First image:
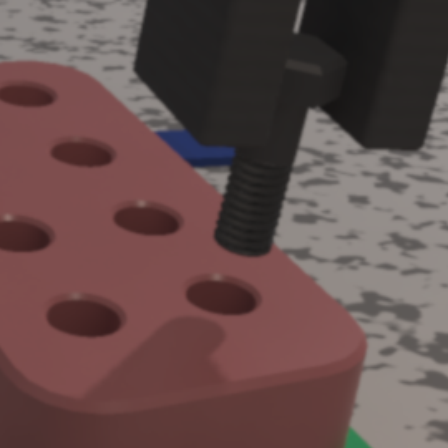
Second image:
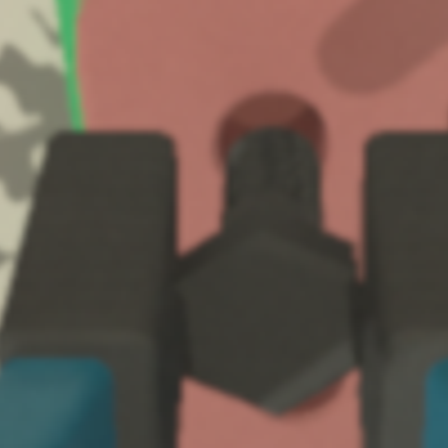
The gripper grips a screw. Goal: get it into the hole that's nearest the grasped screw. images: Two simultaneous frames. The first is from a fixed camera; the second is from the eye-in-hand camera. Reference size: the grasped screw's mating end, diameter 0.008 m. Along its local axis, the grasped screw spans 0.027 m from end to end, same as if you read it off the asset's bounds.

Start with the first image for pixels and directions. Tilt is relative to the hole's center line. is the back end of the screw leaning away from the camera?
yes
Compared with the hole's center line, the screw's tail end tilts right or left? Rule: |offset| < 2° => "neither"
Right
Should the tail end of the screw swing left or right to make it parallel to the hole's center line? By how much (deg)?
Left, 4°
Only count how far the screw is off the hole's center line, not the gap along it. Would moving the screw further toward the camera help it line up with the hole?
No
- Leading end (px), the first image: (242, 243)
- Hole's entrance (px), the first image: (221, 294)
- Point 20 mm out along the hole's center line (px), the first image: (245, 157)
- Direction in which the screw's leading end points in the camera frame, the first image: [-0.22, 0.87, 0.44]
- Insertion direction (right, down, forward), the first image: [-0.15, 0.87, 0.47]
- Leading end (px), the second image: (272, 168)
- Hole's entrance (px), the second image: (274, 146)
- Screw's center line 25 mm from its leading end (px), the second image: (270, 315)
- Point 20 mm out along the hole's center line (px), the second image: (292, 251)
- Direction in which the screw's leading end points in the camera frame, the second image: [-0.01, -0.43, 0.90]
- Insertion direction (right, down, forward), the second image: [-0.08, -0.43, 0.90]
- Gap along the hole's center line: 8 mm
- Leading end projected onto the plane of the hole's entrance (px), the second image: (266, 128)
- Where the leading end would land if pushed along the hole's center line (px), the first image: (232, 300)
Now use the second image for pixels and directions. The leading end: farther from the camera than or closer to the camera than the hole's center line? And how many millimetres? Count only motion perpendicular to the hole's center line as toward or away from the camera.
Closer, 2 mm
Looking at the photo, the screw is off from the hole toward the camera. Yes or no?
Yes
